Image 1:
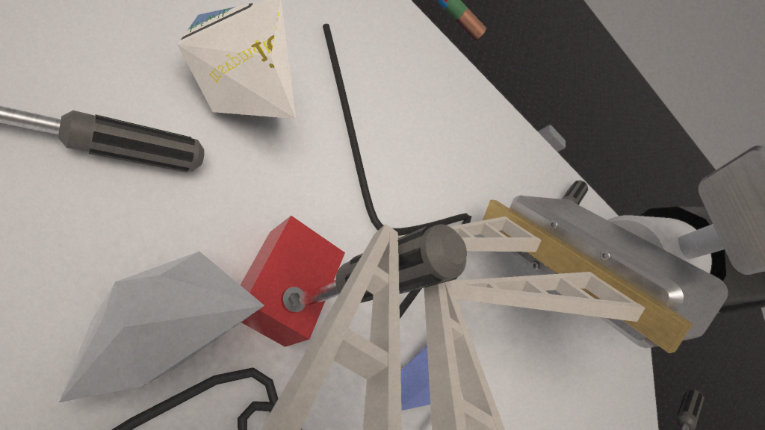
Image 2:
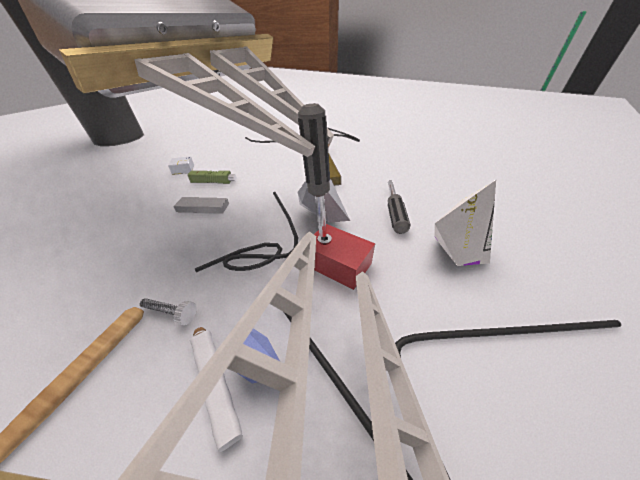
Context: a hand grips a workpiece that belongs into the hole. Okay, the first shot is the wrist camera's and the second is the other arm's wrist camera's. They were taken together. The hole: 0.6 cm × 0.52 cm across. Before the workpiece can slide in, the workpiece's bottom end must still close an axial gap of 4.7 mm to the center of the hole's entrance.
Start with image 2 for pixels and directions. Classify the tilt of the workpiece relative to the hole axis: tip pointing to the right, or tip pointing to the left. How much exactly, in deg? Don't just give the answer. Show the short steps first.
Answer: Tip at [323, 235]
50 mm back along its center line: [316, 168]
If it were straight, that would be at [322, 170]
The difference has a component of 5.6 px to the left
At about 1.71 px/mm, that's 5.6 / 1.71 = 3.3 mm
Its rear end leans asin(3.3 / 50) = 4° that way, so its tip points to the right
Answer: 4° right

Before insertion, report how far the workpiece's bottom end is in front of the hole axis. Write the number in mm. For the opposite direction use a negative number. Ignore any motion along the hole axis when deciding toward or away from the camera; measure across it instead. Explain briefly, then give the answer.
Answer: Image 2: tip at [323, 235], hole at [324, 238]
Image 1: tip at [304, 299], hole at [294, 299]
Let g be the gap along the axis, d the offset away from image 2's camera, and s the offset to the right in image 2
s ≈ -1.0 mm
In image 2 it looks 2.2 mm out along the axis: 0.74 g + 0.67 d = 2.2
In image 1 it looks 3.5 mm out along the axis: 0.5 g - 0.82 d + 0.29 s = 3.5
Solving: g = 4.6 mm, d = -1.8 mm
Answer: 1.8

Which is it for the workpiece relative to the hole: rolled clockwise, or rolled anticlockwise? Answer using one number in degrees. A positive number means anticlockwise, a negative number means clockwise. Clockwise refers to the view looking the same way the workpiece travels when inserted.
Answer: 0

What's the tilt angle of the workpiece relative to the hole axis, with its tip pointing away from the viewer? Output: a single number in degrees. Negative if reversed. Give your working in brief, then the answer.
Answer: Tip at [323, 235]
50 mm back along its center line: [316, 168]
If it were straight, that would be at [322, 170]
The difference has a component of 1.8 px away from the viewer
At about 0.78 px/mm, that's 1.8 / 0.78 = 2.3 mm
Its rear end leans asin(2.3 / 50) = 3° that way, so its tip points toward the viewer
Answer: -3
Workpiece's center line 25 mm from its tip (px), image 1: [336, 288]
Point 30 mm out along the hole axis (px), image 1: [334, 280]
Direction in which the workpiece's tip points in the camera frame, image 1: [-0.58, 0.29, 0.76]
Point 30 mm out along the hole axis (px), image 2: [324, 204]
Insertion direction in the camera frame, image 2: [0.02, 0.74, 0.67]
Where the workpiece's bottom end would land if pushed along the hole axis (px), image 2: [323, 239]
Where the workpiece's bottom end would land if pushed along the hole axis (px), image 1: [299, 301]
